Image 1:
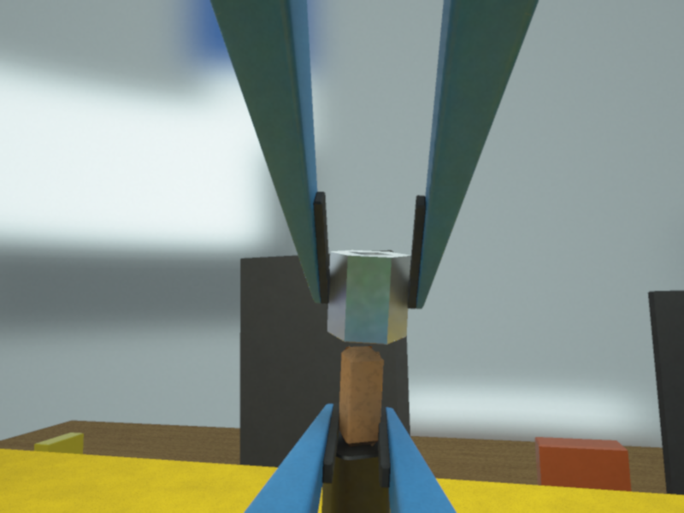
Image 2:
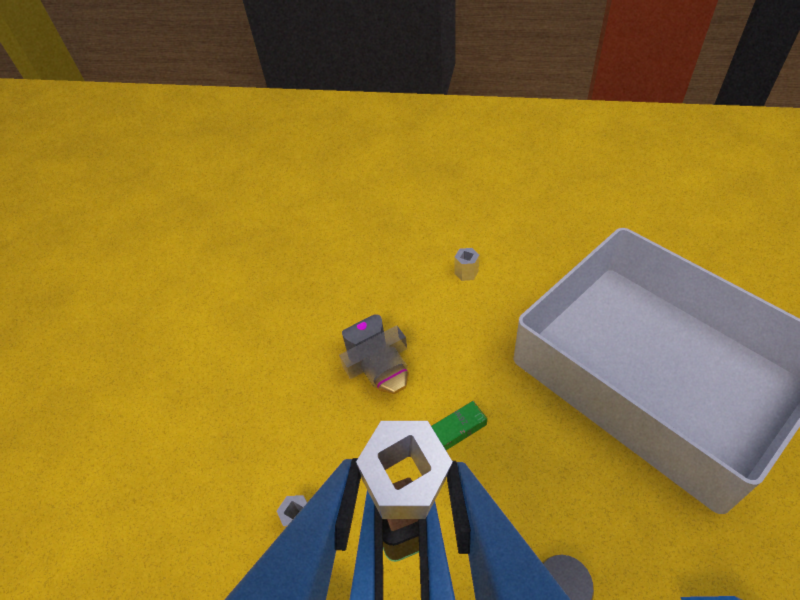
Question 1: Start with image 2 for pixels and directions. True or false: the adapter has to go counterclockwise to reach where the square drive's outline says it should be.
False.
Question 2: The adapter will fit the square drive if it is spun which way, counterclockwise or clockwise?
clockwise
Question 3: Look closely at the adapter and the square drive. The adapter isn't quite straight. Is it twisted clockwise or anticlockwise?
anticlockwise
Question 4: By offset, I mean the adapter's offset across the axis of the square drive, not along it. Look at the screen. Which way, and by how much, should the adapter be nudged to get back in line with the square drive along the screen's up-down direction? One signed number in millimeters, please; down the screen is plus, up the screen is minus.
+4 mm
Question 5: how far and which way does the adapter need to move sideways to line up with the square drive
1 mm left
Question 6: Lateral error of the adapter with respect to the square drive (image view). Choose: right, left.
Right
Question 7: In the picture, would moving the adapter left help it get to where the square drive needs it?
Yes
